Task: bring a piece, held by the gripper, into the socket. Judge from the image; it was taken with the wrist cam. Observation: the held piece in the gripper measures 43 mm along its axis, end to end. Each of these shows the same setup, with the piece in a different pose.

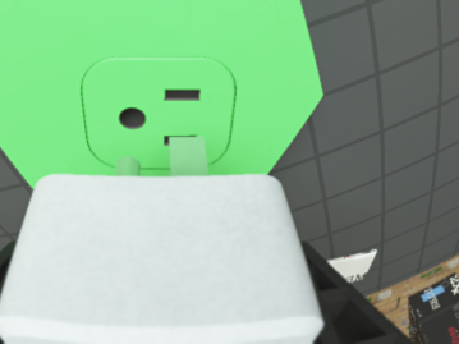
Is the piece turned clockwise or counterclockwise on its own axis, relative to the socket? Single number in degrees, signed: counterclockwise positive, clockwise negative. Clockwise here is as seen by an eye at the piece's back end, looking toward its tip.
0.0
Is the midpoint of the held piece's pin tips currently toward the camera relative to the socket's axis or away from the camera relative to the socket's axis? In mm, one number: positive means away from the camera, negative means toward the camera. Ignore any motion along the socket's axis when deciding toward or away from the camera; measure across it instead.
0.0

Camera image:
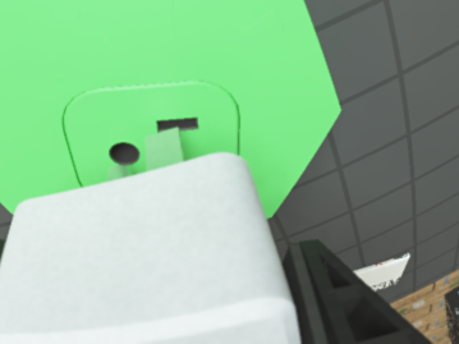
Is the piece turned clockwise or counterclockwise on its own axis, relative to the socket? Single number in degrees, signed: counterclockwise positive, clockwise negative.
12.8
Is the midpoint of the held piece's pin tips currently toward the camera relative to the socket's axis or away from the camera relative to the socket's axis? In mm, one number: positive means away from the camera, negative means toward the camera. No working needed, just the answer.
1.3

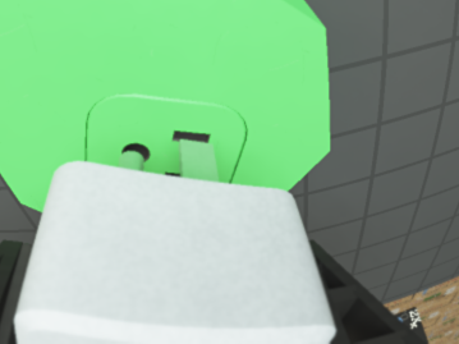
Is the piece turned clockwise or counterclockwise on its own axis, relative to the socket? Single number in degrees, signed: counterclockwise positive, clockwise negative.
-4.9
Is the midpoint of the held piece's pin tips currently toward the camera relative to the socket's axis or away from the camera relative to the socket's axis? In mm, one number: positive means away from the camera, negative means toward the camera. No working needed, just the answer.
-5.5

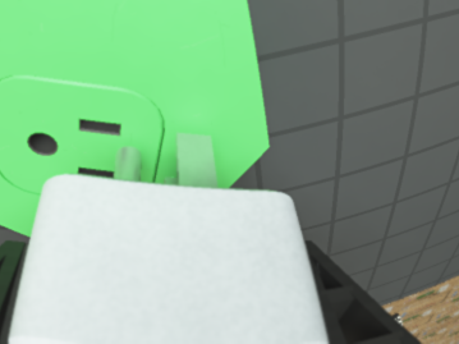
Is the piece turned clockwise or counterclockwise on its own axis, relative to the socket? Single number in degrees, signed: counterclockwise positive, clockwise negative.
-1.0

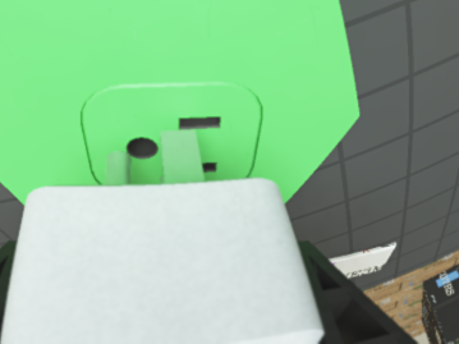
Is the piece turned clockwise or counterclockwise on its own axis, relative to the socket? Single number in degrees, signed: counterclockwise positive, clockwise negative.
-1.8
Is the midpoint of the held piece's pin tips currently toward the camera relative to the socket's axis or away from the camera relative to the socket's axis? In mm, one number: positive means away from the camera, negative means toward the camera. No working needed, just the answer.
0.1
